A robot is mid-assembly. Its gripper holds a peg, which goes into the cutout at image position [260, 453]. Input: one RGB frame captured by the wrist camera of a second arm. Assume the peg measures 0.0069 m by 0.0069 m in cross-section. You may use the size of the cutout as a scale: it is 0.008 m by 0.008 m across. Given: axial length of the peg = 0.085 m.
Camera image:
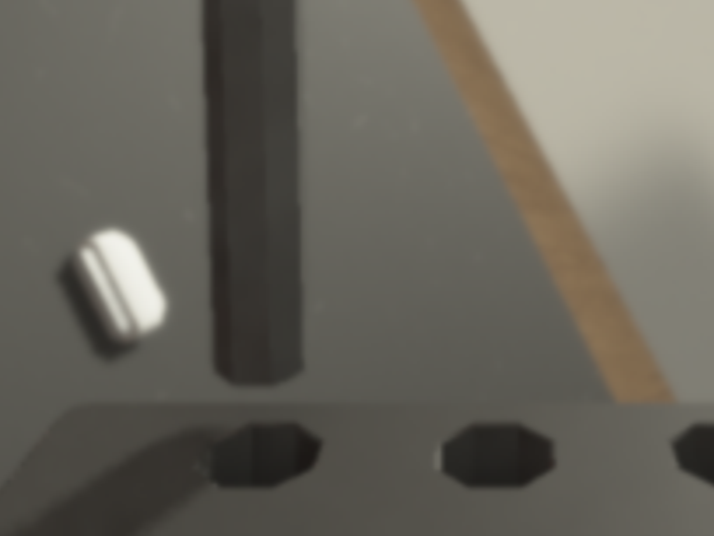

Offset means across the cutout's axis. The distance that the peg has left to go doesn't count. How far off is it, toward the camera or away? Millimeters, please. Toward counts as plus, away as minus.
-7 mm

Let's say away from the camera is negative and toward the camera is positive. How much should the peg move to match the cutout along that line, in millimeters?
+7 mm

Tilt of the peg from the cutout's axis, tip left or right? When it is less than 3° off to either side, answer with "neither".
neither

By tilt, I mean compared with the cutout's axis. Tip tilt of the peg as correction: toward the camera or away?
As correction, the tip should be tilted 2° toward the camera.

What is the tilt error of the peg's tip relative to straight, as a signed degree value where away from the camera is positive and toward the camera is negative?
+2°
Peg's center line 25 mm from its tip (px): (254, 48)
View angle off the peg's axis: 62°
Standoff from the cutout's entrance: 3 mm
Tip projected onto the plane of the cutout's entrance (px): (263, 404)
